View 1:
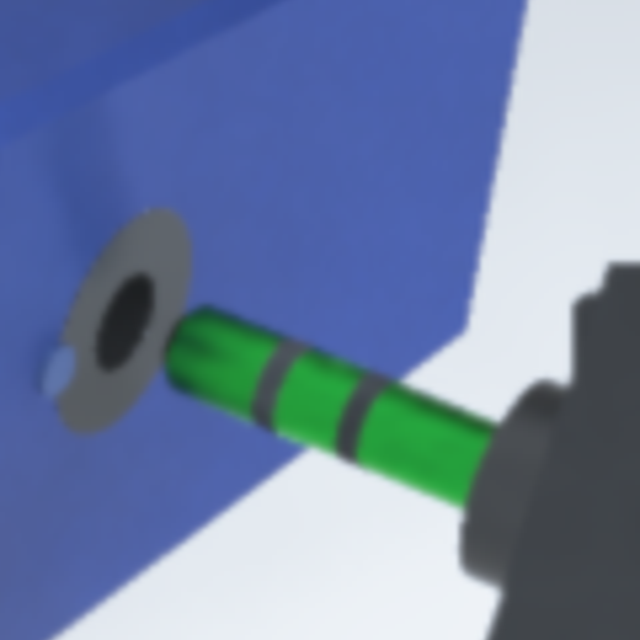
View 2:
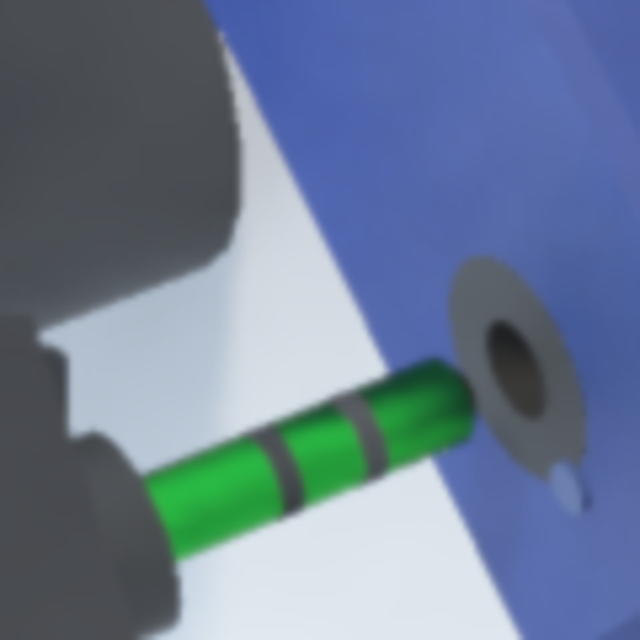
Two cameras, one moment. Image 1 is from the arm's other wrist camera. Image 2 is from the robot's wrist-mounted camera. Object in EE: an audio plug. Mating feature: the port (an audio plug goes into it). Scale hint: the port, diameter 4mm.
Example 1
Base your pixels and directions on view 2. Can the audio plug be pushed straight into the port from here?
Yes. It's lined up and straight, so push it straight in.
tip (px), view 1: [180, 342]
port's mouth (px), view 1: [124, 321]
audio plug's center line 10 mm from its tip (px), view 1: [414, 438]
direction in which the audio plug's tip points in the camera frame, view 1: [-0.89, -0.34, 0.30]
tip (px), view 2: [460, 395]
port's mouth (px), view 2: [516, 369]
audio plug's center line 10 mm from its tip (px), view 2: [225, 491]
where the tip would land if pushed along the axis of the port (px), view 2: [516, 371]
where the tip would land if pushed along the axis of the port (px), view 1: [123, 319]
